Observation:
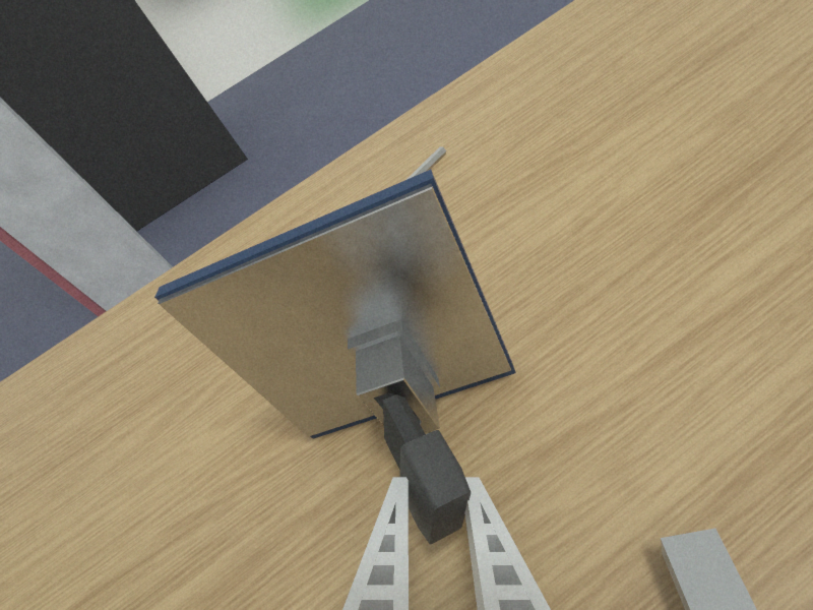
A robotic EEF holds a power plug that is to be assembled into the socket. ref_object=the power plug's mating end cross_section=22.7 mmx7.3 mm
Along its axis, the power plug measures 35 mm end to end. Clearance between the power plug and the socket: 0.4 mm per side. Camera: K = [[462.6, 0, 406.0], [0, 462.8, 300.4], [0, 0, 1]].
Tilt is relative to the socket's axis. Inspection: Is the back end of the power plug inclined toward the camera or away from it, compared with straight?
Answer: The back end is inclined 3° away from the camera.

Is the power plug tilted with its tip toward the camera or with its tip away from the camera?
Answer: It's tilted 3° with its tip toward the camera.

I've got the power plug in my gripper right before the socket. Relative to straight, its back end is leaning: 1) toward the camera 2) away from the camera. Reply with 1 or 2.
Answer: 2

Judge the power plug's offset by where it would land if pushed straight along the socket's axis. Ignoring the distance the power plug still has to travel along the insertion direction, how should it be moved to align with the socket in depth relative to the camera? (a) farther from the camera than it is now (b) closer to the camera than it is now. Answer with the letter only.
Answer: a

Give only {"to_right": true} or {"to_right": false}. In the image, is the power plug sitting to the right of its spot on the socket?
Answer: {"to_right": false}

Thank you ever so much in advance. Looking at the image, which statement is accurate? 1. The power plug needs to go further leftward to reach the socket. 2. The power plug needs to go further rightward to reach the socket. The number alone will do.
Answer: 2

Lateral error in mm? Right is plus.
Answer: -2.2 mm

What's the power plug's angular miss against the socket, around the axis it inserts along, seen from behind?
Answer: 23 degrees clockwise

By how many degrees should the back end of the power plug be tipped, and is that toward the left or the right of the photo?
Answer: 21°, toward the left.
